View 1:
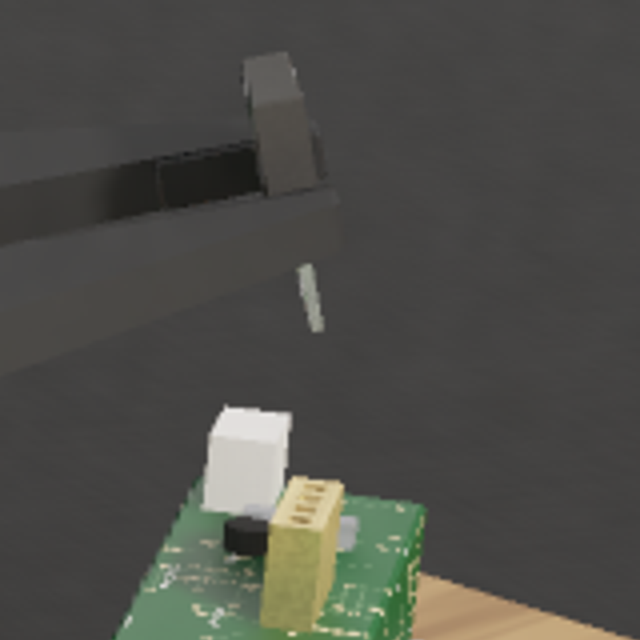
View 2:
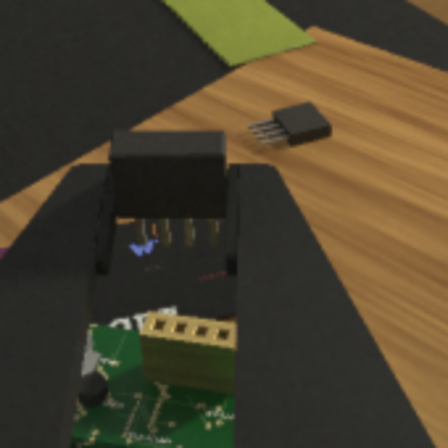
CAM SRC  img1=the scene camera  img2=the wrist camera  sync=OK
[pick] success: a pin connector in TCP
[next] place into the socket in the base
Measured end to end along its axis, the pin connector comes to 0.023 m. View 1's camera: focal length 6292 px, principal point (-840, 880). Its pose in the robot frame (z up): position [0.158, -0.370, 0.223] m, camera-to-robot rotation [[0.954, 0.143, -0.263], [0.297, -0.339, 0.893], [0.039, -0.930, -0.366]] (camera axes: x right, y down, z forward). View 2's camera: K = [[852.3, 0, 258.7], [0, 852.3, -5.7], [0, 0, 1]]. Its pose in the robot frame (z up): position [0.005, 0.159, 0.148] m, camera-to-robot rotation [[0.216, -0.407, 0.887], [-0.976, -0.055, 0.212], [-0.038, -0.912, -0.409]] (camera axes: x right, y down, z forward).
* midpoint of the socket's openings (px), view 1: (307, 503)
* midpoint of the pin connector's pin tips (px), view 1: (311, 311)
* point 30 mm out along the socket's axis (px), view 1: (342, 190)
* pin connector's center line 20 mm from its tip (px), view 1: (275, 105)
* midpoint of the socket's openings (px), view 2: (190, 329)
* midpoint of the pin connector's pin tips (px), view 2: (178, 243)
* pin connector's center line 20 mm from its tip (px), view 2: (169, 155)
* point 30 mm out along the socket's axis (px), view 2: (175, 171)
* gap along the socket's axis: 18.3 mm
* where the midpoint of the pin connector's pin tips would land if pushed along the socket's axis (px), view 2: (187, 336)
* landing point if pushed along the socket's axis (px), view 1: (291, 501)
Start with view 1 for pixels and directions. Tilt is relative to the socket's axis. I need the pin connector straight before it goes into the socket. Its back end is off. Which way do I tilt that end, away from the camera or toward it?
Away from the camera.
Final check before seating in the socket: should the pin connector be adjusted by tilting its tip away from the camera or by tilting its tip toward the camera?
It should be adjusted by tilting its tip 4° toward the camera.
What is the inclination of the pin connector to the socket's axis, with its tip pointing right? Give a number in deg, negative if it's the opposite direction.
+15
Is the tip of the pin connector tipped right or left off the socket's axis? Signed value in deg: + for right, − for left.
+15
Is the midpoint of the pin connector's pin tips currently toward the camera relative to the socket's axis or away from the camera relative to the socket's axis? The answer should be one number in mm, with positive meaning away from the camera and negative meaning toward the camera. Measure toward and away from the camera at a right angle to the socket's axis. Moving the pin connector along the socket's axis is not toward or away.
+0.2
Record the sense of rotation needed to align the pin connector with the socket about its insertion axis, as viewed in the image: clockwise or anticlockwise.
clockwise
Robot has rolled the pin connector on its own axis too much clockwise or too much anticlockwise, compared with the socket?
anticlockwise
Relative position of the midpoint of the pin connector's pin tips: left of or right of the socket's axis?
left
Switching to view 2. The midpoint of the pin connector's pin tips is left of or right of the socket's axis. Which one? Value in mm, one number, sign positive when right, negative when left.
-0.5
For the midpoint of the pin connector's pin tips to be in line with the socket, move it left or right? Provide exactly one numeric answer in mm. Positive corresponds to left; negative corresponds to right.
-0.5
